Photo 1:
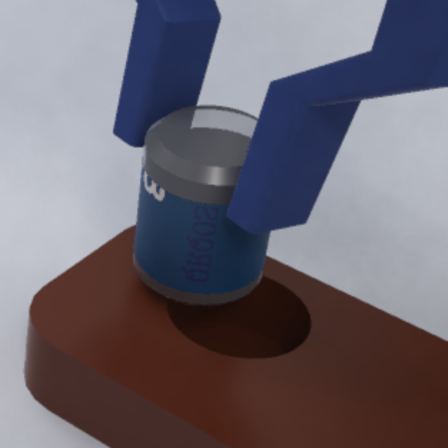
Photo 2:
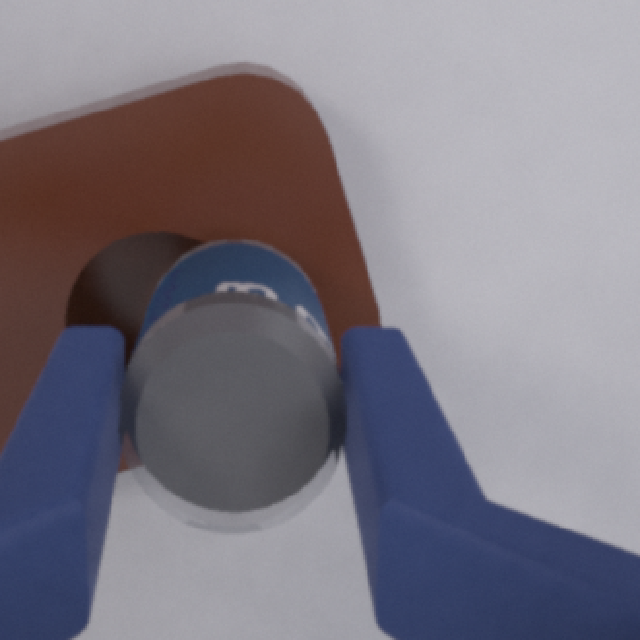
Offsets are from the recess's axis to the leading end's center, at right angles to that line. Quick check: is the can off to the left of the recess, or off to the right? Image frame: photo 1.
It's off to the left.
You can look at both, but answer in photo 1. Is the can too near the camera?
No
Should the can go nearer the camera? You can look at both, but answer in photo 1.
Yes
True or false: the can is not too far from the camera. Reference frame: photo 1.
False
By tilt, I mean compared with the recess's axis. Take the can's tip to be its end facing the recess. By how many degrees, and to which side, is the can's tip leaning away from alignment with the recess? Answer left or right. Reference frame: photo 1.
2 degrees, right
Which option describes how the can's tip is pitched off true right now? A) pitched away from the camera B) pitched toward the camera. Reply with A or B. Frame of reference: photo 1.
A
